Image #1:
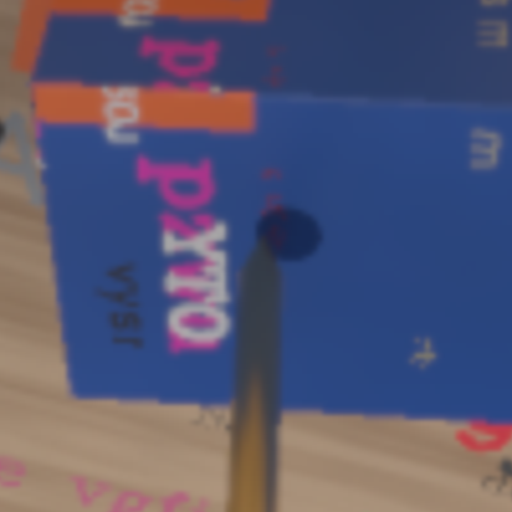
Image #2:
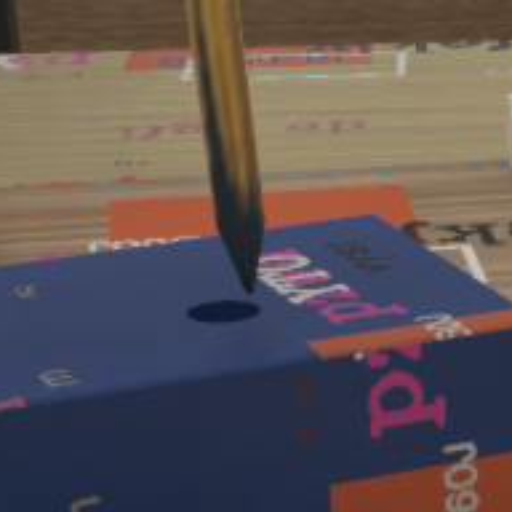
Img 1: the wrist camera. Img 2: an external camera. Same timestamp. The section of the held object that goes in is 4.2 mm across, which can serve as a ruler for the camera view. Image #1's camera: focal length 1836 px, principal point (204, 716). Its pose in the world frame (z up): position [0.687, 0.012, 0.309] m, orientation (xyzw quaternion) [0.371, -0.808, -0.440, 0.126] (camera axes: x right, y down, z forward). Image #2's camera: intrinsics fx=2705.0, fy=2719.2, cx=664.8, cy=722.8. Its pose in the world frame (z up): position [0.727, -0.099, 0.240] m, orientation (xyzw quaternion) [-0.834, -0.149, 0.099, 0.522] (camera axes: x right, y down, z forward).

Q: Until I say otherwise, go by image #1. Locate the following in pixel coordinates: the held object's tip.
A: (262, 239)

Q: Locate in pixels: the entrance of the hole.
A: (288, 234)

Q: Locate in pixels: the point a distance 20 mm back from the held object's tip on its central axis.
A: (257, 370)

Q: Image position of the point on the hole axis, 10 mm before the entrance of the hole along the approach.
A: (277, 305)

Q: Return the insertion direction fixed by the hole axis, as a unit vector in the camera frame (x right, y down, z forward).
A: [0.12, -0.80, 0.58]

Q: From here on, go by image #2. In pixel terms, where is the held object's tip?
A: (250, 292)

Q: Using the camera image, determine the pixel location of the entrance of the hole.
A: (223, 311)

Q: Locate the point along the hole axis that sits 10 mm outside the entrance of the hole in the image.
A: (214, 197)

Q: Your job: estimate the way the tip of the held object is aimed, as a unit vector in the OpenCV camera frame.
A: [0.04, 0.84, 0.55]

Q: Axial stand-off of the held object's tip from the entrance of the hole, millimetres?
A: 1.4 mm

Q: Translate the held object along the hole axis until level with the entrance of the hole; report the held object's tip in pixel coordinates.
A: (251, 309)

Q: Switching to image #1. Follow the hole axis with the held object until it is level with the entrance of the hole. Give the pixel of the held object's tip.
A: (263, 229)

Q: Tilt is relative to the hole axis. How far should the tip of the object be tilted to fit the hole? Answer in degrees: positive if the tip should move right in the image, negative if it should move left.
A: +4°

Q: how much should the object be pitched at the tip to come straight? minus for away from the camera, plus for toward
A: +6°

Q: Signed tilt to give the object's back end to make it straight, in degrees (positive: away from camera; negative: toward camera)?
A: +6°

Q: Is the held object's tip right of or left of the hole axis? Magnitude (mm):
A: 2.4 mm left

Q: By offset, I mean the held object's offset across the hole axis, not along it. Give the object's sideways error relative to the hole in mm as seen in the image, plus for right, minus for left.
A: -2.4 mm
